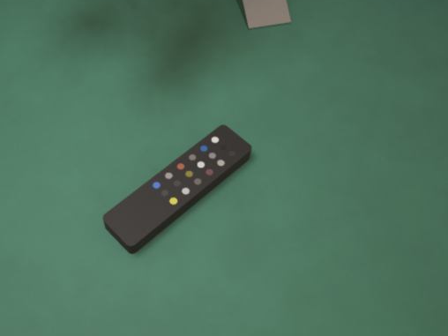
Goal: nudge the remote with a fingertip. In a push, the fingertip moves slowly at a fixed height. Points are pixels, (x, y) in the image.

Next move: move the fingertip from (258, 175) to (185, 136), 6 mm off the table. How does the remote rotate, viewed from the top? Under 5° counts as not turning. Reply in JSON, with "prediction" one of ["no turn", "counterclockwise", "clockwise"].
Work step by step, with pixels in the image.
In the image, it goes mostly left.
The center of mass is at (180, 185).
The push's line passes above the center of mass.
Pushing left, above the center of mass, turns it counterclockwise.
Answer: {"prediction": "counterclockwise"}
